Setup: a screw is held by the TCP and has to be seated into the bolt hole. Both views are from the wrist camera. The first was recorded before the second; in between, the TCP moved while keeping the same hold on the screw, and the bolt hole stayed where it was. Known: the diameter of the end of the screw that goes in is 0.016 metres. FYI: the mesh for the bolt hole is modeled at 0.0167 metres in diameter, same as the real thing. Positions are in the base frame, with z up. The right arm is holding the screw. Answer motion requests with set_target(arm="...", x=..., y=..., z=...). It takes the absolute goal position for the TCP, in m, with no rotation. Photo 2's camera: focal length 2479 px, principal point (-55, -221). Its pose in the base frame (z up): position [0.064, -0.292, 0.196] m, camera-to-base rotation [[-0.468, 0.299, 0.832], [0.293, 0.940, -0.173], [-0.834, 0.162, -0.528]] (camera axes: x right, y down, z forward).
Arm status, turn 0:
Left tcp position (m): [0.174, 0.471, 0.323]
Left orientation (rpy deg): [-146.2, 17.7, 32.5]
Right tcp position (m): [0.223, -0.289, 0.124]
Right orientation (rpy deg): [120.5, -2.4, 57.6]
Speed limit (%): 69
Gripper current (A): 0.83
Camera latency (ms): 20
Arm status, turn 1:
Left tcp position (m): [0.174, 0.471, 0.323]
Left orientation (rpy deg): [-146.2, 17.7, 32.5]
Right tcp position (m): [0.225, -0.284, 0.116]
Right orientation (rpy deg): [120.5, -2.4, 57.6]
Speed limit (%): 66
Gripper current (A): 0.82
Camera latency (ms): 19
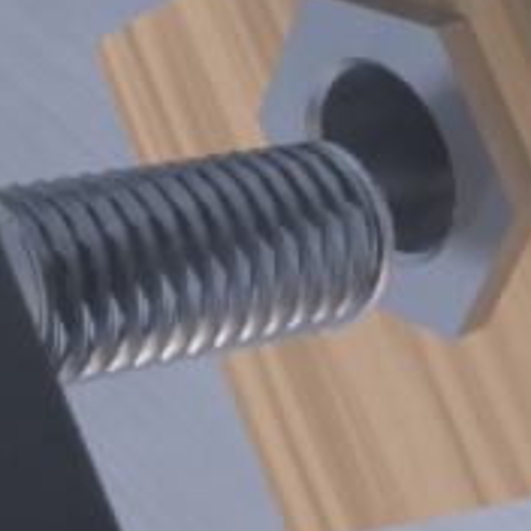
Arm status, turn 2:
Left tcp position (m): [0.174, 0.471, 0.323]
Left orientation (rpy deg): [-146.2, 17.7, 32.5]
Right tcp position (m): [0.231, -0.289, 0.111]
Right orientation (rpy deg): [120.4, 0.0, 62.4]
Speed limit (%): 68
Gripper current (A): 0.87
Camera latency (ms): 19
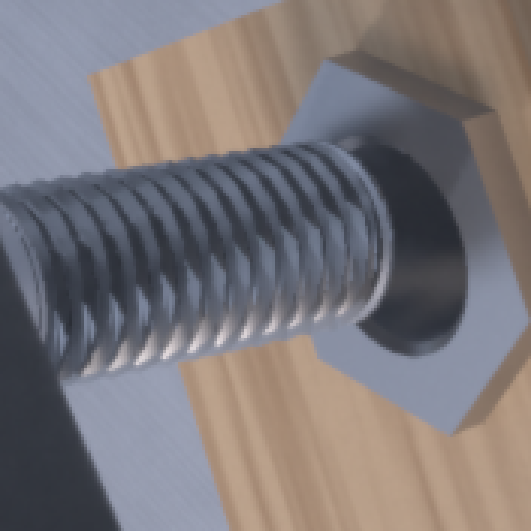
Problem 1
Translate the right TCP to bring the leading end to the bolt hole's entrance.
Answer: set_target(arm="right", x=0.226, y=-0.287, z=0.110)
